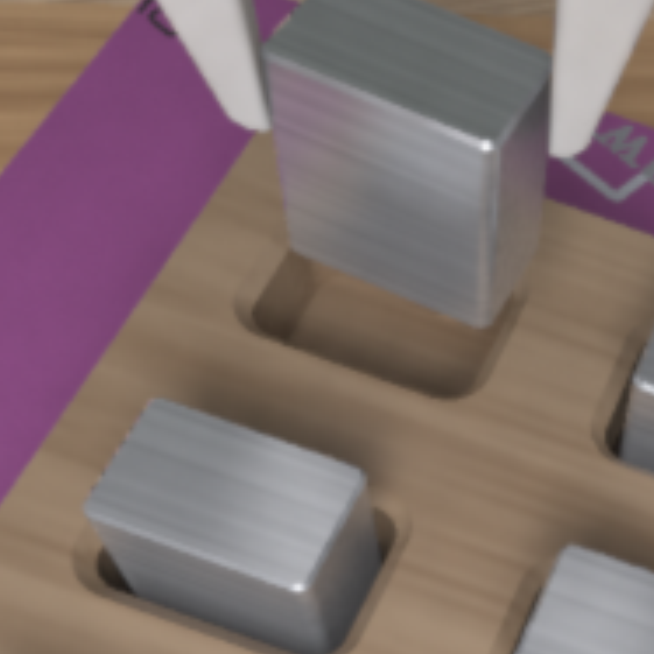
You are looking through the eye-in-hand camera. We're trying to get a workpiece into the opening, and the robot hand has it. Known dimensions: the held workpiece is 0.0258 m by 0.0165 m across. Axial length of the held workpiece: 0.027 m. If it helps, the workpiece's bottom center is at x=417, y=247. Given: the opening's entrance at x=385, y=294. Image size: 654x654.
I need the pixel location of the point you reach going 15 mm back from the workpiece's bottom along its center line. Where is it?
x=414, y=146
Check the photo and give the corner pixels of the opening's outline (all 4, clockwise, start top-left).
x=311, y=199, x=523, y=275, x=463, y=395, x=238, y=314
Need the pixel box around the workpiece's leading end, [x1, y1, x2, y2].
[291, 169, 536, 330]
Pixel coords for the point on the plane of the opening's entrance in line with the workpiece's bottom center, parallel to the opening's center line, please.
x=422, y=314
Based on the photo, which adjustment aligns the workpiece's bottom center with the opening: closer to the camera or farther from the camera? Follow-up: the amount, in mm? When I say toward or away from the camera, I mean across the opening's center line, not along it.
4 mm farther
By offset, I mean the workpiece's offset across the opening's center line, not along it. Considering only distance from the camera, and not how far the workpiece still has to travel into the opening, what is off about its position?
It is too close to the camera
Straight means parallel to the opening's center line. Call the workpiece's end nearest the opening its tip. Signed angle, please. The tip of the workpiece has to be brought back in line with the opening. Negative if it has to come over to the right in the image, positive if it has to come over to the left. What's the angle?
-3°
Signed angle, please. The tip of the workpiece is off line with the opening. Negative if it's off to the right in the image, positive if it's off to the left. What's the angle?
3°
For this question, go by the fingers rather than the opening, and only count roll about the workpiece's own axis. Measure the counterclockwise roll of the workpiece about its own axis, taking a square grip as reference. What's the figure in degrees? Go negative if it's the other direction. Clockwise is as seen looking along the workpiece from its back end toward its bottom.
-23
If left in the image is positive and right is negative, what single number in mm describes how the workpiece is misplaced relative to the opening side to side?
-5 mm
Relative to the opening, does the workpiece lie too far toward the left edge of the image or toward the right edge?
It lies too far toward the right edge.
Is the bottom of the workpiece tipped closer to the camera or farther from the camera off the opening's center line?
Closer
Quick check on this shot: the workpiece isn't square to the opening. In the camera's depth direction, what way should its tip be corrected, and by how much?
Away from the camera, 3°
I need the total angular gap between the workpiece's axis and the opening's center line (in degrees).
4
